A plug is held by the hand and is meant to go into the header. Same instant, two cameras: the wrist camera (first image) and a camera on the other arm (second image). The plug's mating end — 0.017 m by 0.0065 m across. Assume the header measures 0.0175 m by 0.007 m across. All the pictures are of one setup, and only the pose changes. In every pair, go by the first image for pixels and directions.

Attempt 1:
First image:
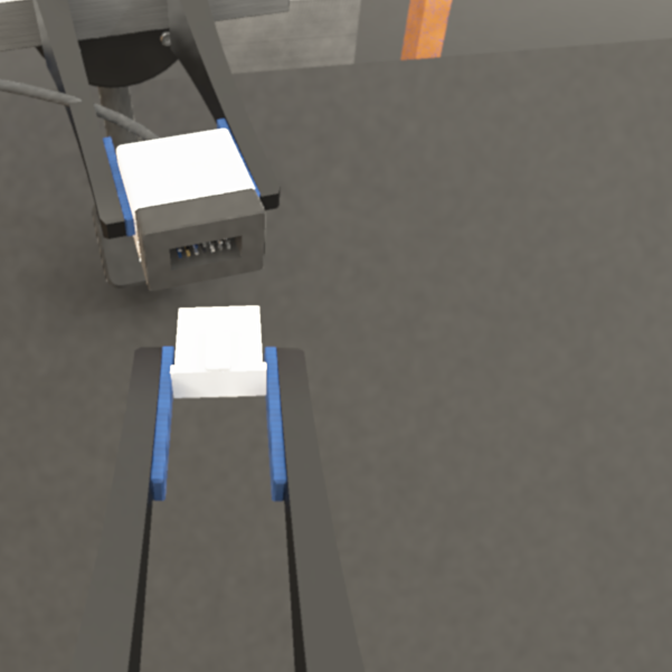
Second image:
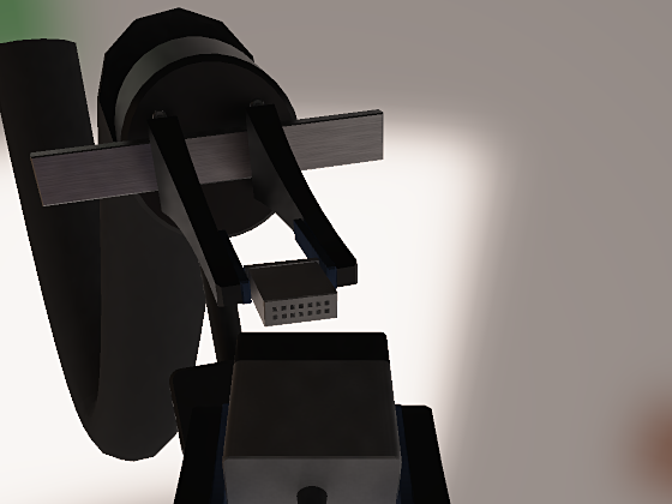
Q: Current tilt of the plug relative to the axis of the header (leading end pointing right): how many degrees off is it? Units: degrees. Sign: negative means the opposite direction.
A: 12
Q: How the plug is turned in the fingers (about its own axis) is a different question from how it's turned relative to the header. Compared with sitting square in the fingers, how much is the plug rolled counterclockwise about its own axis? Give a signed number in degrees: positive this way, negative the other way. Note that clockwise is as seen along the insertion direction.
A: 3
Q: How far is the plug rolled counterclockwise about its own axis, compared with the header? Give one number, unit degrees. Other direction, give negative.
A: 1
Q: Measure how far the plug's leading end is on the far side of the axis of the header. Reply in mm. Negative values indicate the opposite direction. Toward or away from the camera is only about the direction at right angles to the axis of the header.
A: -1
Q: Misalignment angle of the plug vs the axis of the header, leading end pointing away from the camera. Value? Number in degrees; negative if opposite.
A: 12
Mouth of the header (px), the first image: (206, 253)

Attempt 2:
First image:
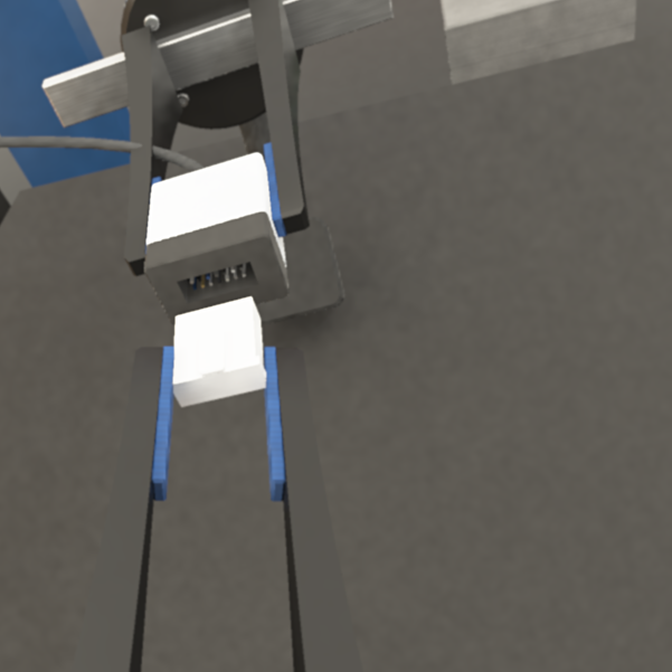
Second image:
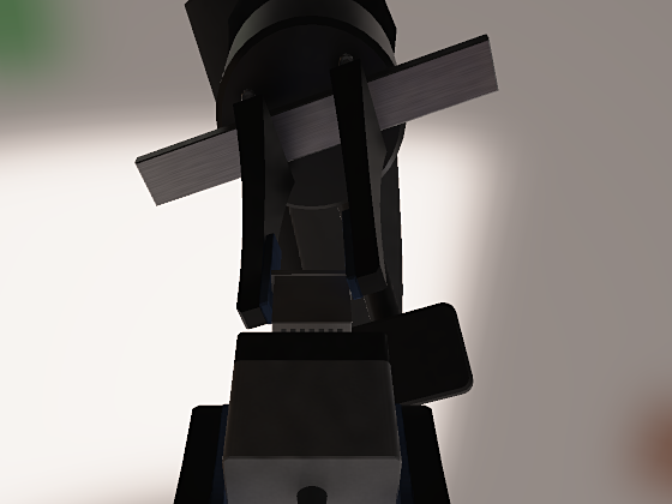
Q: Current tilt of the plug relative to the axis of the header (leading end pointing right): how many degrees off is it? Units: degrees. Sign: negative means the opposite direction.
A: 0
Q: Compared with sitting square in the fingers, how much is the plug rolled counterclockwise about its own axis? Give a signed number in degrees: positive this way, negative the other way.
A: 19
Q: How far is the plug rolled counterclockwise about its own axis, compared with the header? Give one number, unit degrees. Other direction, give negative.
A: 0
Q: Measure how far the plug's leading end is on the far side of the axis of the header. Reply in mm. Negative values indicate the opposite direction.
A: 0
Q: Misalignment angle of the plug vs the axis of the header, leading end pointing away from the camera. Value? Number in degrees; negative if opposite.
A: 0
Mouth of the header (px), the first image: (217, 283)

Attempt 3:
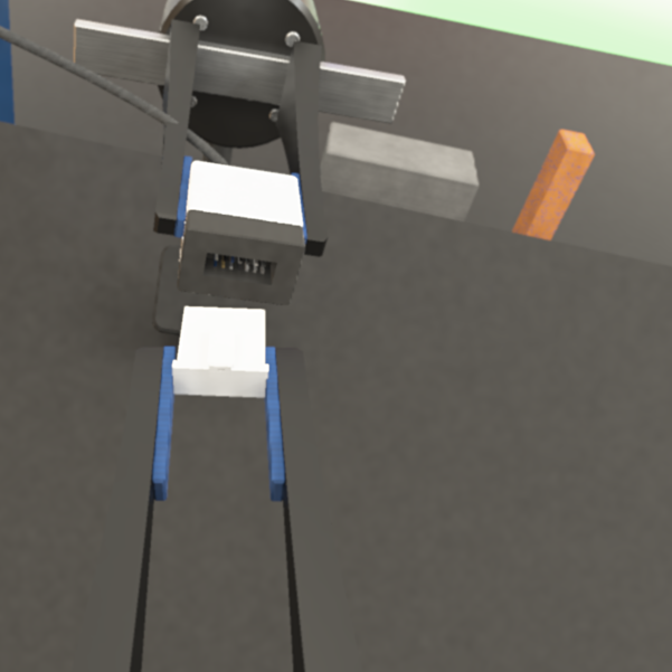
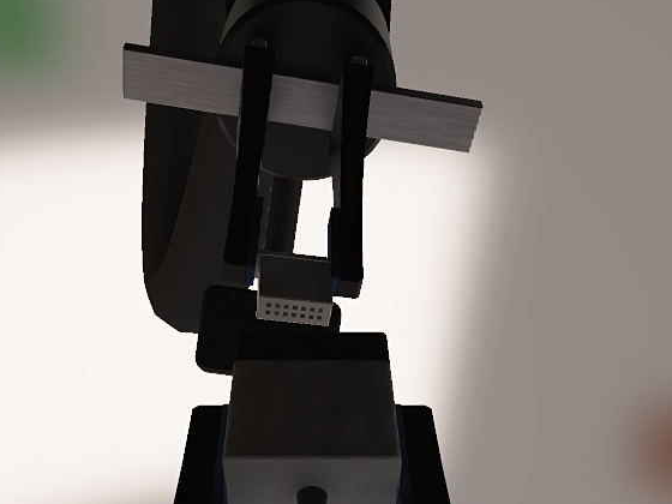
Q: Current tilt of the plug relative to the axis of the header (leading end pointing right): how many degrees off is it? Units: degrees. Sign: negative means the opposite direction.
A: 2
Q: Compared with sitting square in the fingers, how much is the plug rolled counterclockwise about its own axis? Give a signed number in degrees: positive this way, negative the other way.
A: 0
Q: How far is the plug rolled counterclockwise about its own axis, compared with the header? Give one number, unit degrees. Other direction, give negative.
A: 8
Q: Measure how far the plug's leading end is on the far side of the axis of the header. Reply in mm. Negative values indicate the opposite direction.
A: -4
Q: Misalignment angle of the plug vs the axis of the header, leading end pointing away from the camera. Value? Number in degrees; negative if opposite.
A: 1
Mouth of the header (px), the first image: (239, 269)

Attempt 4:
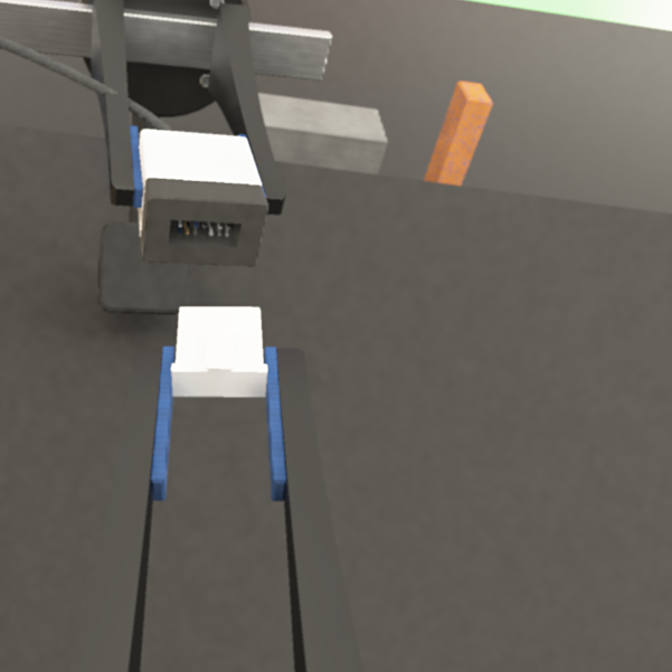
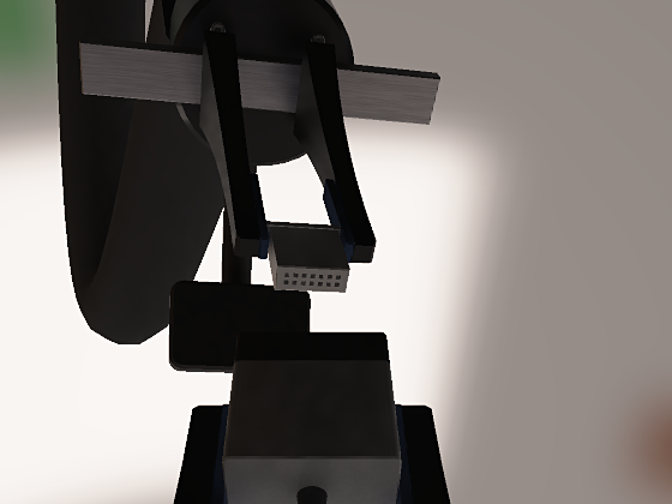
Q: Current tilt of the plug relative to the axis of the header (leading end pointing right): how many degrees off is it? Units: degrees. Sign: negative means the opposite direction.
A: 7
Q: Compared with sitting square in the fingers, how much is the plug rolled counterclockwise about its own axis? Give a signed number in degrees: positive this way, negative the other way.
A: 0
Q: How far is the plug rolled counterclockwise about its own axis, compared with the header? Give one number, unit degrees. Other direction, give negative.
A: 8
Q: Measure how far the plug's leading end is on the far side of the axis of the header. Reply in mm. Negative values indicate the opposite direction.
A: 2
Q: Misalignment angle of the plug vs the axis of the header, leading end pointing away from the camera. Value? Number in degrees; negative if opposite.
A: 2
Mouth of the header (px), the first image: (204, 233)

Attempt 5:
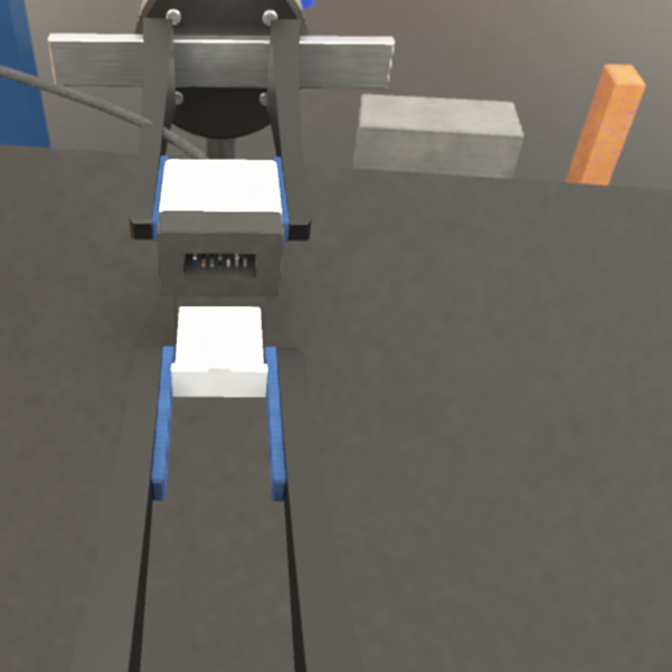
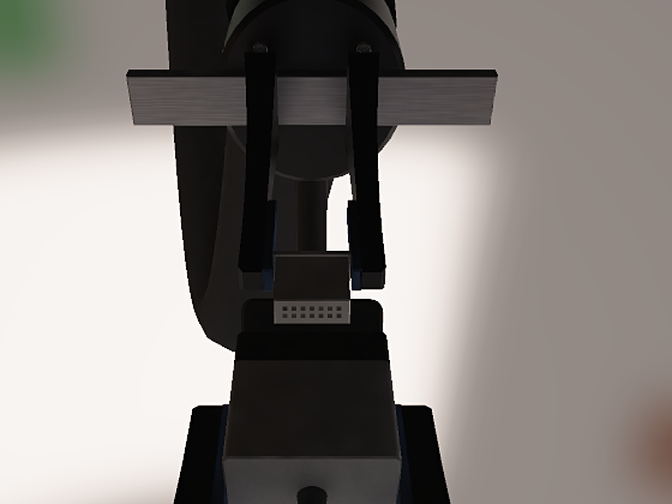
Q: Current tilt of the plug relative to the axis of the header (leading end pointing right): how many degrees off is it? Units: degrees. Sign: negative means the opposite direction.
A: 0
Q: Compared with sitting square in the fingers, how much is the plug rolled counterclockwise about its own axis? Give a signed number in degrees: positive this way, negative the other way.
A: 0
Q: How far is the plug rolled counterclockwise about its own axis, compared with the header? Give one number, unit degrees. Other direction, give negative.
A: 0
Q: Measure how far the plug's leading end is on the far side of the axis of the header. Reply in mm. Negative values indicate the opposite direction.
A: 0
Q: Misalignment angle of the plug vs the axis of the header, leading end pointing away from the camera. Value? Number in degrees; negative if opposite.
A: 0
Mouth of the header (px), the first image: (220, 265)
